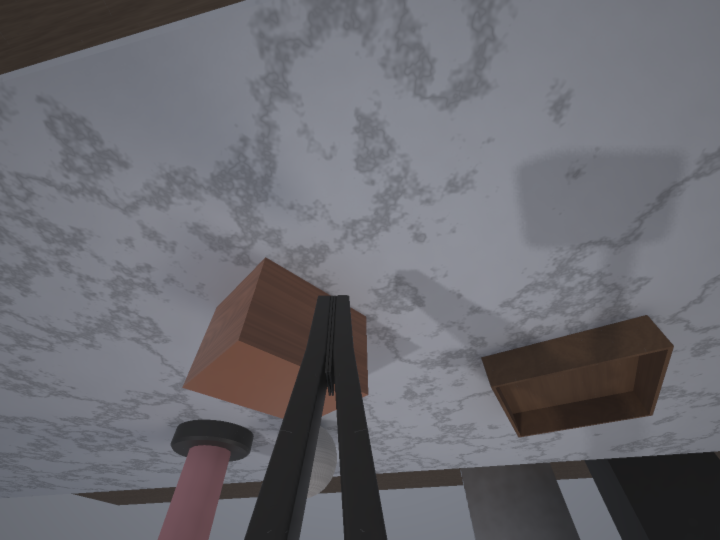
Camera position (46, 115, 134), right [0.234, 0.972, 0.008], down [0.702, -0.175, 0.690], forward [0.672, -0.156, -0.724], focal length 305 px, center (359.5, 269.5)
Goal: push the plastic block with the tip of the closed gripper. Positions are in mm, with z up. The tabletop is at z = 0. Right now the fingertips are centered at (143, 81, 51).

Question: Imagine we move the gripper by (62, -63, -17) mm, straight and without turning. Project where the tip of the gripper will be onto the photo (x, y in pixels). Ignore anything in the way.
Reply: (269, 363)

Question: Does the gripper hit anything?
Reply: Yes.
